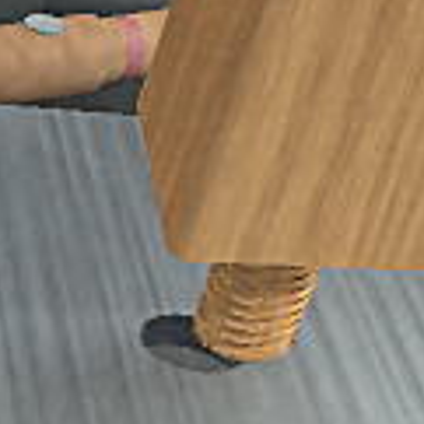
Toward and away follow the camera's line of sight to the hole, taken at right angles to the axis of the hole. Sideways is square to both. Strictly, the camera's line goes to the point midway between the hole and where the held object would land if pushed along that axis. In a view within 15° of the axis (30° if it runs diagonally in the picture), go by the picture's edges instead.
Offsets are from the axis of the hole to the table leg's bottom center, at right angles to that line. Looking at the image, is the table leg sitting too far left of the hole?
No
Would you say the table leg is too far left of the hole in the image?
No
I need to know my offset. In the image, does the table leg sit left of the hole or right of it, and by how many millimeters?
Right of it, 4 mm
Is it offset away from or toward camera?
Away
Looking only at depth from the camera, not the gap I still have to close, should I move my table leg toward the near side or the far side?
Toward the near side.
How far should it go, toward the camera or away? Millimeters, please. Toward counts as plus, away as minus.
+2 mm
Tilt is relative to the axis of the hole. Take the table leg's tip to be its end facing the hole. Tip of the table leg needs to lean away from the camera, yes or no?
No
